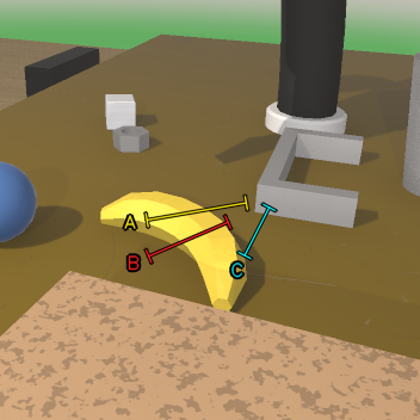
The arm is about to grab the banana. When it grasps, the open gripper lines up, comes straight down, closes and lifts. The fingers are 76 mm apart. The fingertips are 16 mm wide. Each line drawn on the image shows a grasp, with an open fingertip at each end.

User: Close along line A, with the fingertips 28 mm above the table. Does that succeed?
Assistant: No.
